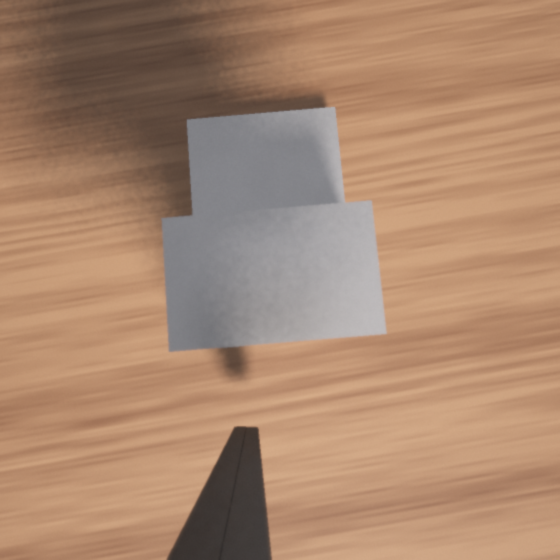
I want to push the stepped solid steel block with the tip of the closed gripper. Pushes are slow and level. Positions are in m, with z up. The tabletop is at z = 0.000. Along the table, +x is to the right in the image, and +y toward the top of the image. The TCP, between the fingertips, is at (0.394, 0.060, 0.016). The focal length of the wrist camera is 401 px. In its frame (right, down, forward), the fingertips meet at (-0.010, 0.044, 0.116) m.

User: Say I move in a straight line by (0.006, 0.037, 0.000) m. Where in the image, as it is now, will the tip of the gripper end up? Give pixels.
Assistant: (267, 306)

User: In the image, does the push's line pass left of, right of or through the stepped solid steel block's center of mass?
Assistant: Through it

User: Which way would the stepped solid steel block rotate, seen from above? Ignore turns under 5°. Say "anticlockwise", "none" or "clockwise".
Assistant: none

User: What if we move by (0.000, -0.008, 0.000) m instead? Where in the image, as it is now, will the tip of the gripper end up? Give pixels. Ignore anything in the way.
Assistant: (246, 463)
